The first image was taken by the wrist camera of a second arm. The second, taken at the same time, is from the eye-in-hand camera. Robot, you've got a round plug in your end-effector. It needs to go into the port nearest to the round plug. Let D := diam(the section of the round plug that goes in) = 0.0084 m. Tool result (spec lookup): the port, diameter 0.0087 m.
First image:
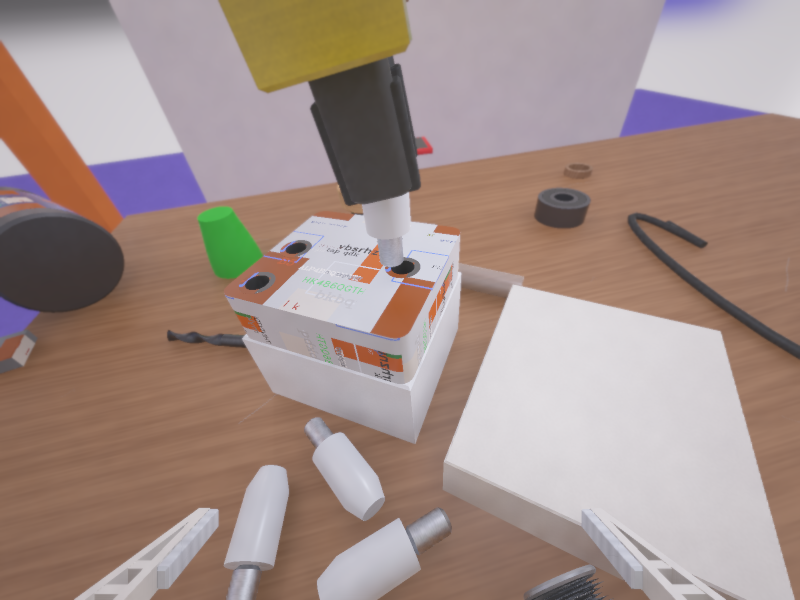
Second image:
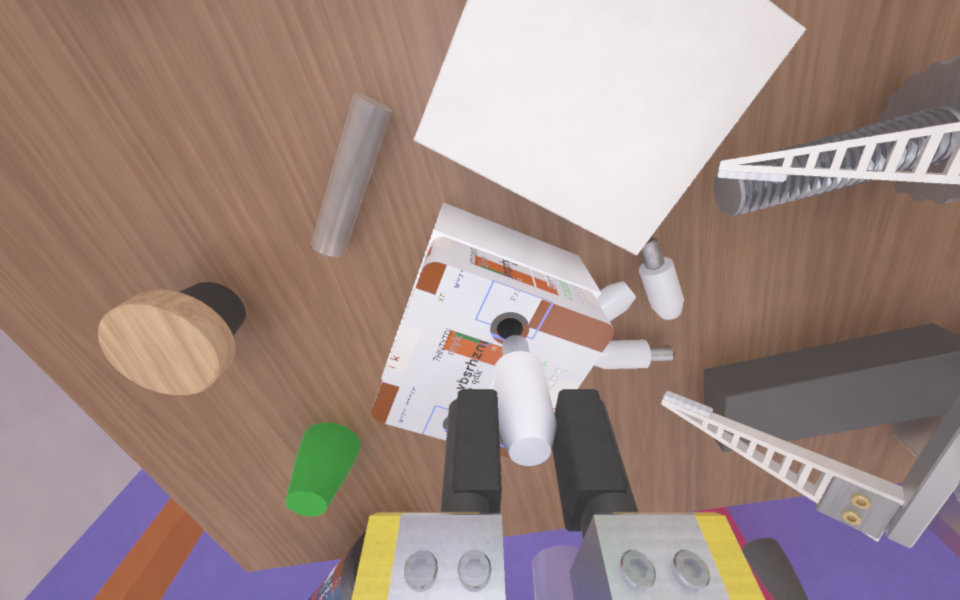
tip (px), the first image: (392,262)
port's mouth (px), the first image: (402,267)
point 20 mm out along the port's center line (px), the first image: (398,217)
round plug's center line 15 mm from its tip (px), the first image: (388,225)
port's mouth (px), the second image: (509,329)
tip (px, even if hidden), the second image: (514,343)
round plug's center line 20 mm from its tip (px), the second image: (520,385)
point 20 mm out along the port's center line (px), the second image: (514,367)
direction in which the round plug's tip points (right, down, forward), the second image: [0.00, -0.48, 0.88]
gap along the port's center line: 3.3 mm
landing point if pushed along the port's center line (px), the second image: (514,337)
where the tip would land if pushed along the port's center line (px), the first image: (393,270)
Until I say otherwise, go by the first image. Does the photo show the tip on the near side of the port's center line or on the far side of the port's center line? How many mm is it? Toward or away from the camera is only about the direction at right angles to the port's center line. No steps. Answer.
1.3 mm to the near side
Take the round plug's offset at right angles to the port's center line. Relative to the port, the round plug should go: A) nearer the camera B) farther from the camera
B
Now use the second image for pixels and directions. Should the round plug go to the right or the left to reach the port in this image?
The left
